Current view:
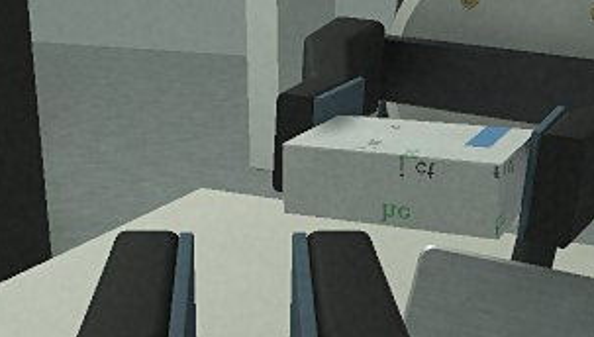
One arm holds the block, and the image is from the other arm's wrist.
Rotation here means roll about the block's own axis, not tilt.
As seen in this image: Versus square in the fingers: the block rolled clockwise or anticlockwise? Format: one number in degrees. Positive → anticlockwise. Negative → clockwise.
5
